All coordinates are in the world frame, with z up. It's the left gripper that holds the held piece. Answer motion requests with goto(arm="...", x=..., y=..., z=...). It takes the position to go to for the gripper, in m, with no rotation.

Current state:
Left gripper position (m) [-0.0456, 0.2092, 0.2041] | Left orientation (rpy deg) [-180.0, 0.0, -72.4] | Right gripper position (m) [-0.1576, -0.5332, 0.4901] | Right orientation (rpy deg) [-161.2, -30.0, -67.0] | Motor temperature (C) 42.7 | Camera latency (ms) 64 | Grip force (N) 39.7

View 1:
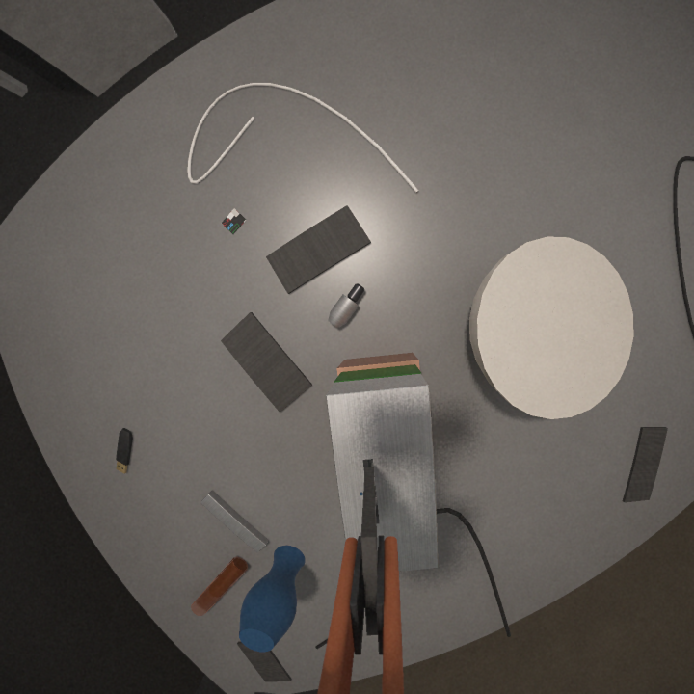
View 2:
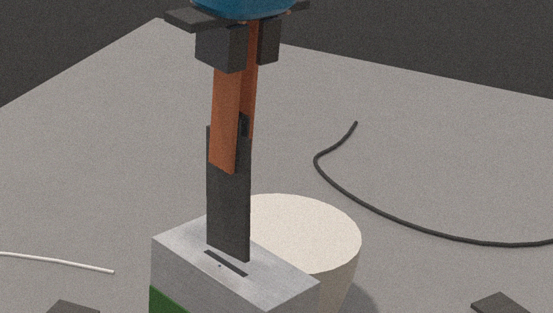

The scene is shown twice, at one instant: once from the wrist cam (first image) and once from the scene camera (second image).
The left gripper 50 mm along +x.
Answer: goto(arm="left", x=0.0044, y=0.2092, z=0.2041)

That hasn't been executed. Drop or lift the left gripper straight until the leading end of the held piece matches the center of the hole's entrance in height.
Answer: goto(arm="left", x=-0.0456, y=0.2092, z=0.1953)
